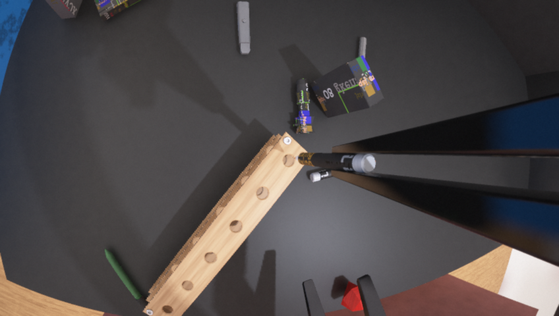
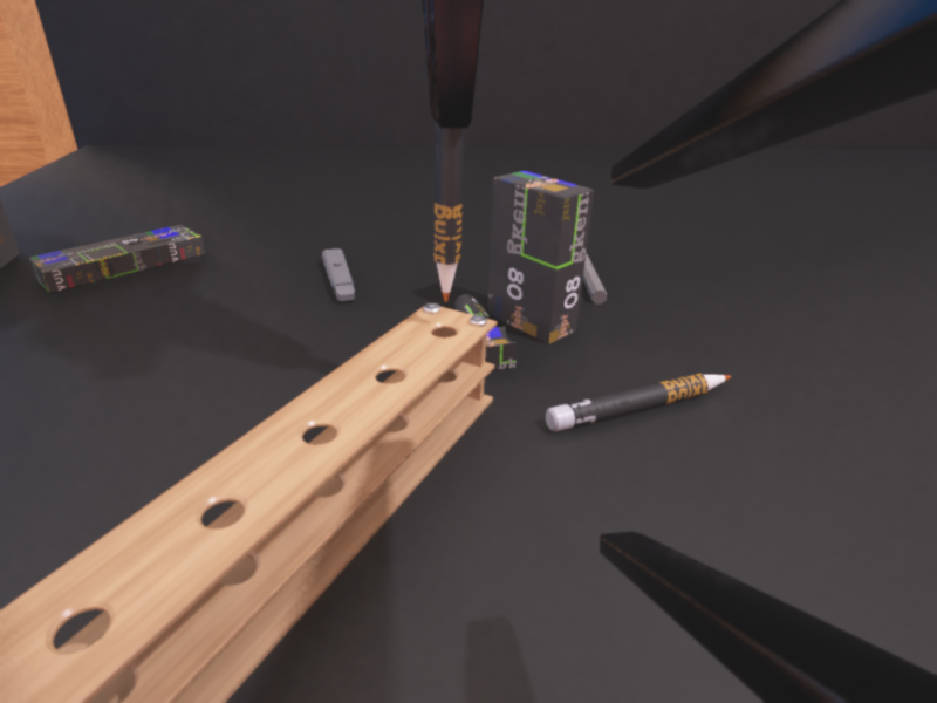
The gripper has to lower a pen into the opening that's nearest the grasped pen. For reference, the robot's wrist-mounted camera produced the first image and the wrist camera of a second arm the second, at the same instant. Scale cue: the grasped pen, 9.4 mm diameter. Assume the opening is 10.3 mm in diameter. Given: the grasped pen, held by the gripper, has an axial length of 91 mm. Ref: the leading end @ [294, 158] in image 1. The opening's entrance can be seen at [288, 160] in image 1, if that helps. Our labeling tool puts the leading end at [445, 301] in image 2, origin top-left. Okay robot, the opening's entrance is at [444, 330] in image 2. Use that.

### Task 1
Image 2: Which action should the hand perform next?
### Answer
Shift the pen 0.6 mm to the left and 2.3 mm toward the viewer. Then push it straight in.
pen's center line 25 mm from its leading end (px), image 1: [308, 159]
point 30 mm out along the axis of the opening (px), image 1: [303, 161]
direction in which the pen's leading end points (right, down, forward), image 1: [-0.34, -0.03, 0.94]
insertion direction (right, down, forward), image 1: [-0.32, -0.02, 0.95]
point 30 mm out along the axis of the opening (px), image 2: [444, 255]
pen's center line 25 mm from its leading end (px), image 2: [447, 237]
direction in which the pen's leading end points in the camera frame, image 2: [-0.04, 0.86, 0.50]
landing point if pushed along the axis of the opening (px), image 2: [445, 327]
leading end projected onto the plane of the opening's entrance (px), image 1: [289, 157]
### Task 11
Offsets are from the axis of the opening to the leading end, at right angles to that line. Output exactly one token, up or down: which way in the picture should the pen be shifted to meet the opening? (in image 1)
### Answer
down
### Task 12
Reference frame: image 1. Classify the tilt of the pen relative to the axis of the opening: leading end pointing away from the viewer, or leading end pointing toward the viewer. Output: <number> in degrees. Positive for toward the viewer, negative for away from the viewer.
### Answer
+1
